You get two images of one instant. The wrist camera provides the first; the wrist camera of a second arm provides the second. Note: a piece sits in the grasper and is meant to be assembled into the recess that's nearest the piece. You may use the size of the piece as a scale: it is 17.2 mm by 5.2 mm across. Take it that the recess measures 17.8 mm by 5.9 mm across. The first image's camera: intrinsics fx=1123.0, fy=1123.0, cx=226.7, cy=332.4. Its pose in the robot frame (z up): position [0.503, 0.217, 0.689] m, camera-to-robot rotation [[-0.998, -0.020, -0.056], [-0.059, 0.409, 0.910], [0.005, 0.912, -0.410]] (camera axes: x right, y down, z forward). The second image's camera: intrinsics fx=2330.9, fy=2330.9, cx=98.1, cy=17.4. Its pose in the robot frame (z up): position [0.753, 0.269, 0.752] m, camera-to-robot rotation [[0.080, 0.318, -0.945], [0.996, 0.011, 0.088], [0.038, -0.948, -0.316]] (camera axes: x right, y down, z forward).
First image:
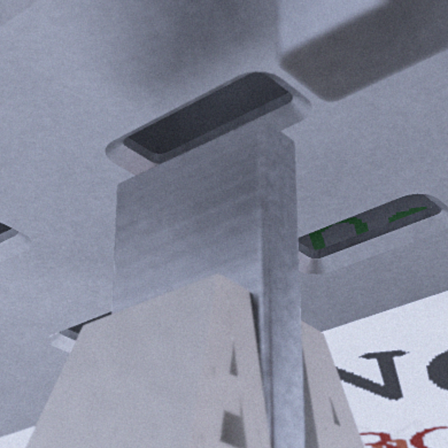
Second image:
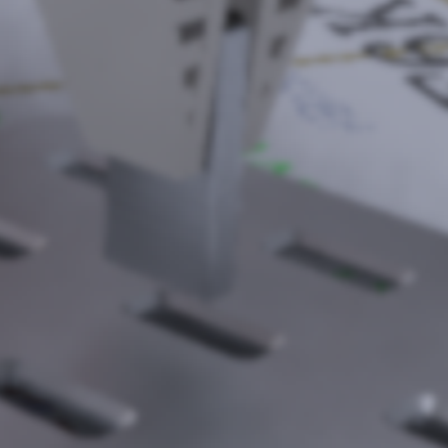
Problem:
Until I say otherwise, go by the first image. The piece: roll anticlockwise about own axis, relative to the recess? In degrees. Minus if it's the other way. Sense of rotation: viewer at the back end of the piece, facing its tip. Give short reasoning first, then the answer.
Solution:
Across its tip, its midline runs from (132, 196) to (280, 129)
Matched to the recess, that would run from (134, 197) to (279, 128)
So it's rolled about 1° clockwise
Answer: -1
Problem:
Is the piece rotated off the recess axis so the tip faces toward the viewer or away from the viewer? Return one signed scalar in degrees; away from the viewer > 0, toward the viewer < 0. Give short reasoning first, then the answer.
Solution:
If it were straight, the piece would be seen about 57° from end-on
It's seen about 57° from end-on
Its back end leans 57 - 57 = 0°
Answer: 0
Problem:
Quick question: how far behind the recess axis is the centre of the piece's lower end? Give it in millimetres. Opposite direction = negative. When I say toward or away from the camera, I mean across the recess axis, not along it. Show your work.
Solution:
The first image: tip at (203, 164), recess at (205, 131)
The second image: tip at (167, 274), recess at (202, 324)
Let g be the gap along the axis, d the offset away from the first image's camera, and s the offset to the right in the first image
s ≈ -0.2 mm
In the first image it looks 2.9 mm out along the axis: 0.83 g + 0.56 d = 2.9
In the second image it looks -4.5 mm across the axis (right is positive): 0.98 d - 0.18 s = -4.5
Solving: g = 6.6 mm, d = -4.6 mm
Answer: -4.6
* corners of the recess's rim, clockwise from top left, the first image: (117, 152), (259, 80), (298, 109), (158, 176)
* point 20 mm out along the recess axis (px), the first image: (204, 321)
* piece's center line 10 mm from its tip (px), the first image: (202, 263)
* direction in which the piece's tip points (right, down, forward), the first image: [0.00, -0.91, 0.41]
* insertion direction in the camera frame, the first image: [0.00, -0.91, 0.41]
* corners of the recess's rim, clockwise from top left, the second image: (131, 308), (162, 294), (275, 340), (244, 356)
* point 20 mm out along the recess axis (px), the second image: (211, 170)
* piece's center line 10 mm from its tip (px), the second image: (171, 197)
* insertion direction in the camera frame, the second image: [-0.04, 0.95, 0.32]
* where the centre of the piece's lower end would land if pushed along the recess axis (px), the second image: (164, 325)
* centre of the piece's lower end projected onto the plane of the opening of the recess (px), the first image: (203, 102)
